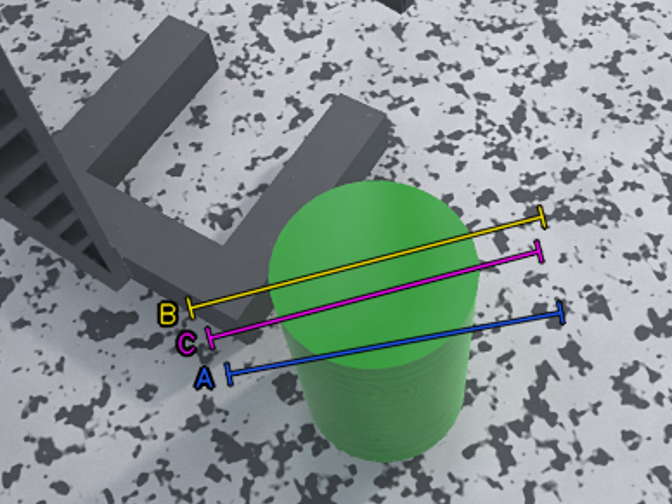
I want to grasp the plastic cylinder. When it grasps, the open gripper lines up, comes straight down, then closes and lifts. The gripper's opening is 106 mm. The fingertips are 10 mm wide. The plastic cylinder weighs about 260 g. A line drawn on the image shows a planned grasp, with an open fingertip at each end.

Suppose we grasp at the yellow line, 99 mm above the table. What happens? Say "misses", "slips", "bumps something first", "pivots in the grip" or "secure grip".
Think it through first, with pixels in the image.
Open fingertips: (190, 308) and (542, 216)
Way in: clear.
Between the pads: nothing. They close 3 mm short of it.
Answer: misses
